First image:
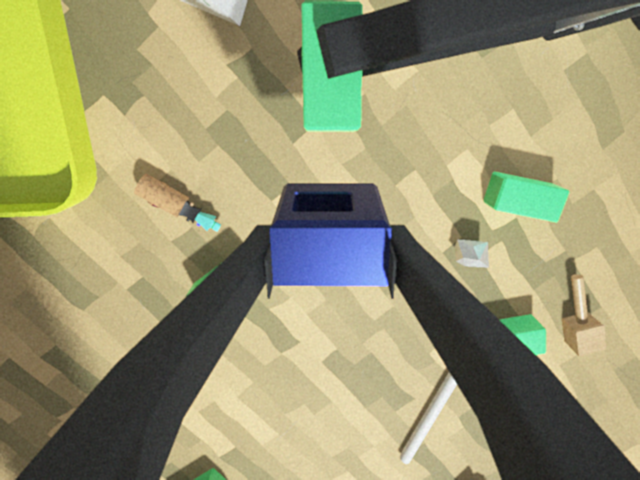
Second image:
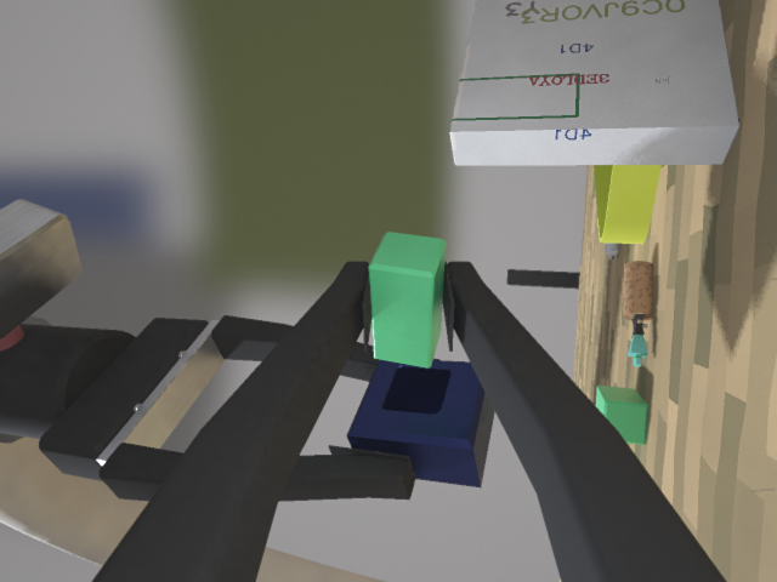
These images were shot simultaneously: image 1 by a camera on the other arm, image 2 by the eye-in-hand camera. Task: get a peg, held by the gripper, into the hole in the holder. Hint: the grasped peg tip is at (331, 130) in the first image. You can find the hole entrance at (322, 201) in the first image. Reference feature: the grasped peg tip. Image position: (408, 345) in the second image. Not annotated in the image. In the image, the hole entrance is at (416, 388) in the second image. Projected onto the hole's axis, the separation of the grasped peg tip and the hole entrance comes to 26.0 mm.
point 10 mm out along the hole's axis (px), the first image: (322, 175)
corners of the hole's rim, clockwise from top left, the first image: (295, 191), (351, 191), (353, 211), (290, 211)
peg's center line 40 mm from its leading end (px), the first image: (331, 10)
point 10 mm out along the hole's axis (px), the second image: (411, 369)
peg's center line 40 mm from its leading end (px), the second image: (408, 252)
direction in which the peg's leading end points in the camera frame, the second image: [0.01, 0.77, 0.64]
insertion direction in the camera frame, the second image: [0.21, 0.78, 0.59]
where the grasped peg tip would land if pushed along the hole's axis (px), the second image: (421, 395)
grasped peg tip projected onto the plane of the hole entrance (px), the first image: (331, 198)
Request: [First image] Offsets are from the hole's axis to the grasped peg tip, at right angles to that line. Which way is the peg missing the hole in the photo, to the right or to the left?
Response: It's missing it to the right.
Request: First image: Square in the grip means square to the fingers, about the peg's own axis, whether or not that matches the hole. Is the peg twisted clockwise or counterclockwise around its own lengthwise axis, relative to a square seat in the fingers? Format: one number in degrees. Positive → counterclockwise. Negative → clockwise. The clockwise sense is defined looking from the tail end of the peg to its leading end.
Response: -14
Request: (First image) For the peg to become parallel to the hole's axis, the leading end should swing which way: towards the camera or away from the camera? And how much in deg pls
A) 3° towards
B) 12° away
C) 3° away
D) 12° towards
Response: B
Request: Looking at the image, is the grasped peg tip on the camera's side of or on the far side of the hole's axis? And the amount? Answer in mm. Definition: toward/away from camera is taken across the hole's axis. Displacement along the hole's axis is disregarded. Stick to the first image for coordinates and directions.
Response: far side, 2.9 mm
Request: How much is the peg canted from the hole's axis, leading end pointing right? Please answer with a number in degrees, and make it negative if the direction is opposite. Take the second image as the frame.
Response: -11
